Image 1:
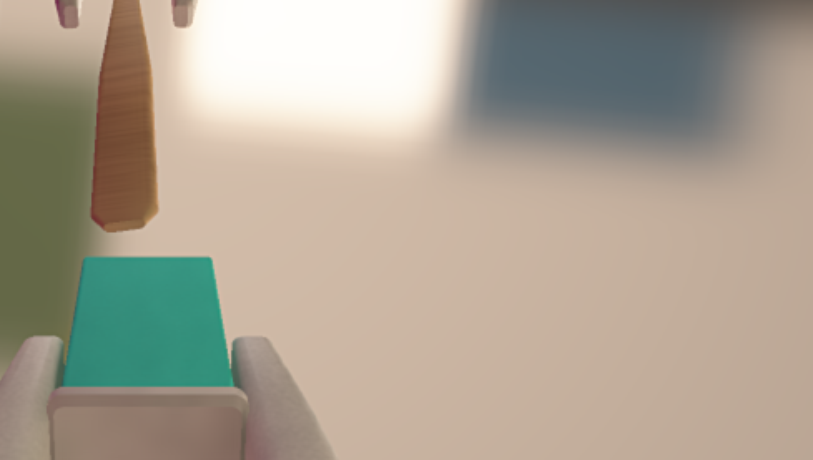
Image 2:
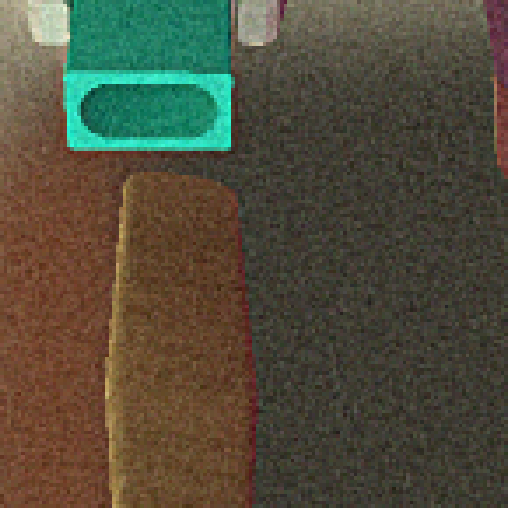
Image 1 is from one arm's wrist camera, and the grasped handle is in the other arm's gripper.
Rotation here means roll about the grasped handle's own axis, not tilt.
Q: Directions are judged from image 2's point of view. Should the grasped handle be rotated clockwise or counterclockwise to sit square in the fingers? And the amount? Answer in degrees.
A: counterclockwise, 9.5°
